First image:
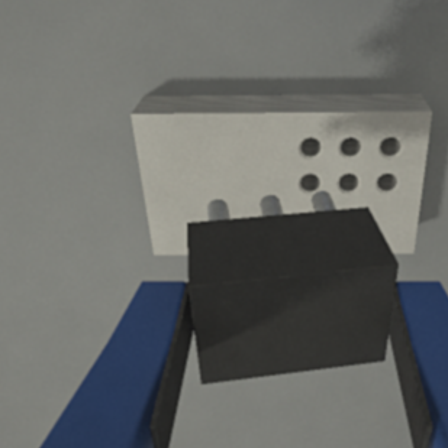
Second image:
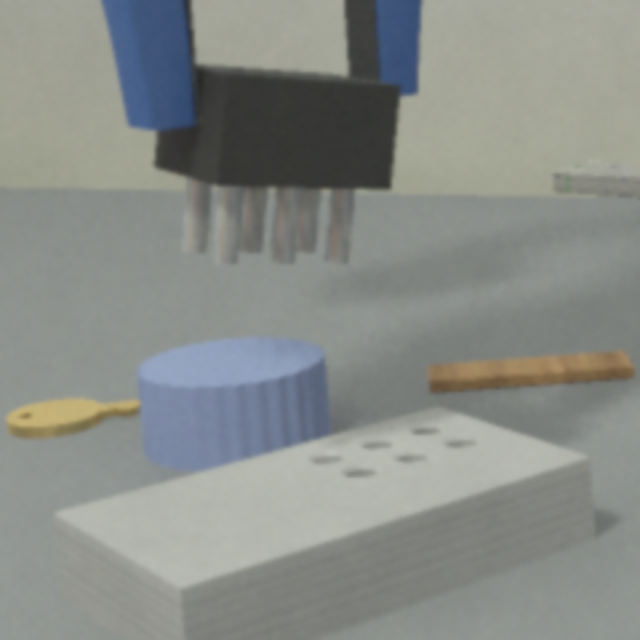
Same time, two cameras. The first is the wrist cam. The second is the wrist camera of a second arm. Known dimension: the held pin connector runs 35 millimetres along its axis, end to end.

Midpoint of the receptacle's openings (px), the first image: [349, 166]
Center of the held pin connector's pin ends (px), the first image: [270, 225]
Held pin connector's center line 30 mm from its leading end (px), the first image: [291, 310]
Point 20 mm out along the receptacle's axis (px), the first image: [356, 197]
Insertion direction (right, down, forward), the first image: [0.00, -0.52, 0.85]
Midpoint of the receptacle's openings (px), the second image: [394, 449]
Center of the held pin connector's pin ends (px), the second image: [265, 256]
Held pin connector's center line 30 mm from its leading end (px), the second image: [280, 98]
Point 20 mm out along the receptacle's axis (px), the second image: [388, 351]
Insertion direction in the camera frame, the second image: [0.06, 0.99, 0.14]
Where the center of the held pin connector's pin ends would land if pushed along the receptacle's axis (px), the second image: [283, 472]
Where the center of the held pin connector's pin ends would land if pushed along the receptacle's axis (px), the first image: [274, 152]

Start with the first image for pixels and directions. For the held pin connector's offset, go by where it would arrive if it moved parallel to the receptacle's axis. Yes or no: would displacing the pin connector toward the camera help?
No

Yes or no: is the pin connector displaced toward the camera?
Yes

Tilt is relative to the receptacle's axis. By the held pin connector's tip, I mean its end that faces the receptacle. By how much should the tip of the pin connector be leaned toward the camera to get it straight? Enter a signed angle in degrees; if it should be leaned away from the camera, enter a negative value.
-3.7°

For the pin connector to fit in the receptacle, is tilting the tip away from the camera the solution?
Yes

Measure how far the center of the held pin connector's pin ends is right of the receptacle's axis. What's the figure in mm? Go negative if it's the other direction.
-22.4
